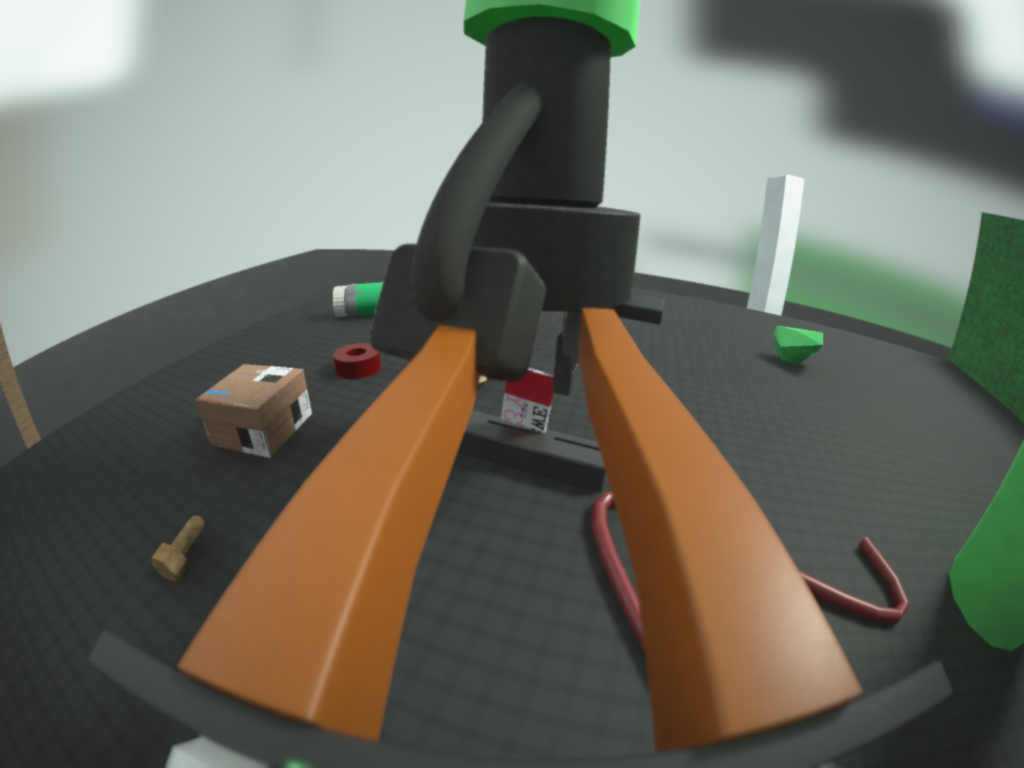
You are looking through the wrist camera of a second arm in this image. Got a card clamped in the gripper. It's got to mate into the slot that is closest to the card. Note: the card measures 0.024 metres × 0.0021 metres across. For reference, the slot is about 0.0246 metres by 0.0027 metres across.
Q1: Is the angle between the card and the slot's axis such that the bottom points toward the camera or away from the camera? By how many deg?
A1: 2 deg away
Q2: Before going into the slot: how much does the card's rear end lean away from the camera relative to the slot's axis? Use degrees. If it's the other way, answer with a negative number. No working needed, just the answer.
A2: -2
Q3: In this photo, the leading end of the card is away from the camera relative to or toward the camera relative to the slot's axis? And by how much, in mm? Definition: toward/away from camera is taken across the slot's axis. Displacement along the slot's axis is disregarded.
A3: 0.3 mm toward
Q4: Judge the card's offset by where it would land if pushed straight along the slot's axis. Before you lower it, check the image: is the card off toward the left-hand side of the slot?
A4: No
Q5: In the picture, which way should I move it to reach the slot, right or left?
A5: left
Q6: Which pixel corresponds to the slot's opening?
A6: [508, 426]
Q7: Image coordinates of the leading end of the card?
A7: [523, 425]
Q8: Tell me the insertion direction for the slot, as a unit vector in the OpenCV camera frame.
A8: [-0.04, 0.89, 0.45]
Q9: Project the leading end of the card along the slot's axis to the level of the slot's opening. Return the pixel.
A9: [522, 427]
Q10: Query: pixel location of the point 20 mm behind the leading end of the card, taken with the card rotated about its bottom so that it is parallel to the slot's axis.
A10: [525, 390]
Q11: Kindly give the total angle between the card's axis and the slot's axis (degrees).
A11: 6
